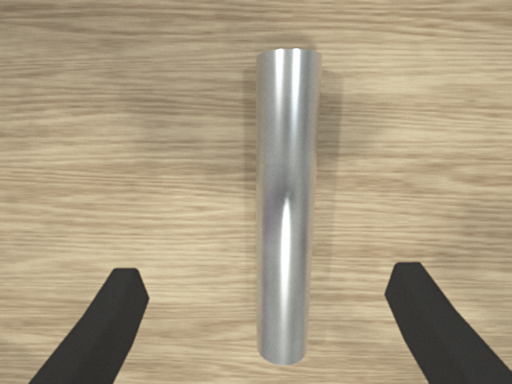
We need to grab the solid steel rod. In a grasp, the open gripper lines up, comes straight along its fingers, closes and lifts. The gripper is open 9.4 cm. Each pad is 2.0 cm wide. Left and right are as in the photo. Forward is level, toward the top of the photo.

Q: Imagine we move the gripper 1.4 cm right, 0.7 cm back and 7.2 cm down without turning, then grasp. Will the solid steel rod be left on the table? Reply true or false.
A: true

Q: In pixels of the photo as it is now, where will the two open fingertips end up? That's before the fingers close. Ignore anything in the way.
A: [211, 232] and [359, 228]

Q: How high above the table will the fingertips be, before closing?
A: 3.1 cm

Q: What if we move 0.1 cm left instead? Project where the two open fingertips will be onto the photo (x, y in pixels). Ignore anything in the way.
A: [140, 284] and [385, 280]

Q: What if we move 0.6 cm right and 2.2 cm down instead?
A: [177, 258] and [381, 253]

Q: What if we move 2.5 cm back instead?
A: [150, 338] and [381, 335]
